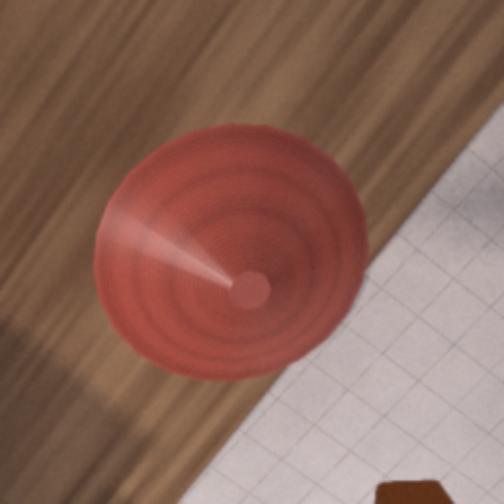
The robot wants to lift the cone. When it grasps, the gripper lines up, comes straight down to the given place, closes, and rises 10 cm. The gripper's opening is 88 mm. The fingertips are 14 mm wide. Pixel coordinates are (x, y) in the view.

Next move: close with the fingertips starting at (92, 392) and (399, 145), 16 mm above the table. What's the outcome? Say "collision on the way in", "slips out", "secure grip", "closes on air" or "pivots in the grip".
slips out
